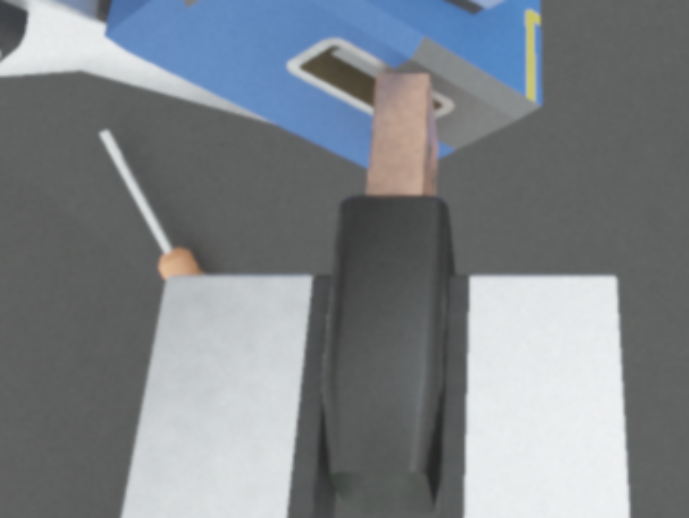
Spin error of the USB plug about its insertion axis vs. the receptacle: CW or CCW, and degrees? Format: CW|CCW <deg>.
CW 43
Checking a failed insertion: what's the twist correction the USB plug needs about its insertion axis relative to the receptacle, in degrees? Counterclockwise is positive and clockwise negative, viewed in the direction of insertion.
43°
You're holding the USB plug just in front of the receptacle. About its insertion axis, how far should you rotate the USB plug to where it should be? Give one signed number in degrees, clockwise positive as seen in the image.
-43°
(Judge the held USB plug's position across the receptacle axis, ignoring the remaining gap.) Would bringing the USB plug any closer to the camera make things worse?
No
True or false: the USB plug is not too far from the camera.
False
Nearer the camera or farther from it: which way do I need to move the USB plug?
Nearer the camera.
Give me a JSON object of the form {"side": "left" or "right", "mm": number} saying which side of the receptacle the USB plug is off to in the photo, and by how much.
{"side": "right", "mm": 3.2}
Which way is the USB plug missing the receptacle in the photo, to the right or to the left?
It's missing it to the right.
